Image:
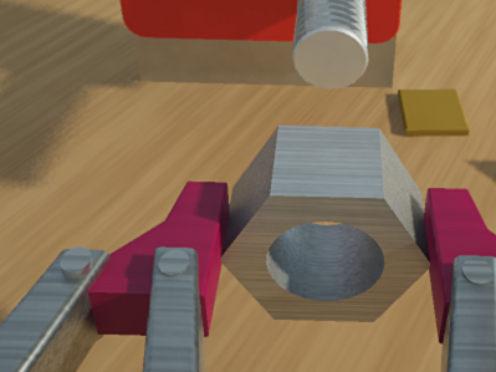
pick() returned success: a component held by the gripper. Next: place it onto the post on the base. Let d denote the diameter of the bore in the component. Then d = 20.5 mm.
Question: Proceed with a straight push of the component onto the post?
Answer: Yes. It's lined up and straight, so push it straight on.
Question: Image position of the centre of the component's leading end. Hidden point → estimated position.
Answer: (327, 188)
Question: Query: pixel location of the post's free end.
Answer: (330, 60)
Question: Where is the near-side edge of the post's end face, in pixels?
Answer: (331, 30)
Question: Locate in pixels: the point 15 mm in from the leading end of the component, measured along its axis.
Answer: (325, 253)
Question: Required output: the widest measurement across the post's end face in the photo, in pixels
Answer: 71 px
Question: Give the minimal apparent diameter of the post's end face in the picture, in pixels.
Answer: 58 px
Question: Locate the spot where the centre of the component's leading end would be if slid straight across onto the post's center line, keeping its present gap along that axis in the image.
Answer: (327, 188)
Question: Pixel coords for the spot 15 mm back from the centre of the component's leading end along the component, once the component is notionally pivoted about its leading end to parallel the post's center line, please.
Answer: (325, 253)
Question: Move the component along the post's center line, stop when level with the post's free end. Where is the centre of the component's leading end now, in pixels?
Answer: (330, 59)
